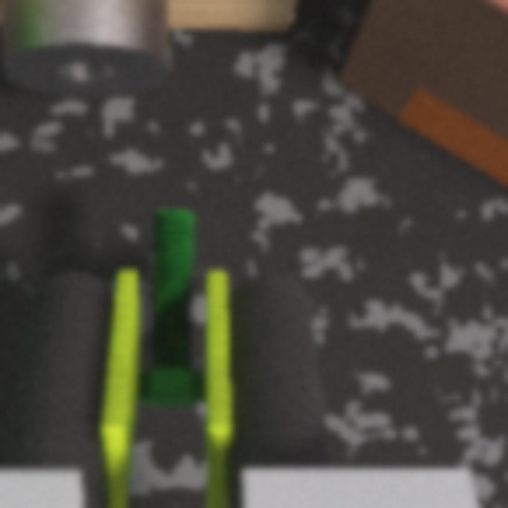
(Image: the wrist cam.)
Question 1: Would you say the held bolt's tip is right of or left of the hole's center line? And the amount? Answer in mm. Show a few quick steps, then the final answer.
Tip at (173, 214), hole at (86, 71)
Gap along the axis ≈ 17.4 mm
Pushed straight in, it lands at (170, 74)
Its miss has a component of 84.0 px right
Scale that way ≈ 8.41 px/mm
Offset = 84.0 / 8.41 = 10.0 mm
Answer: right, 10.0 mm
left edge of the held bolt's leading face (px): (152, 214)
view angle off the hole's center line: 71°
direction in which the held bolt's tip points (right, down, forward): [-0.01, -0.98, 0.22]
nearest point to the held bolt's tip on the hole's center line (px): (87, 214)
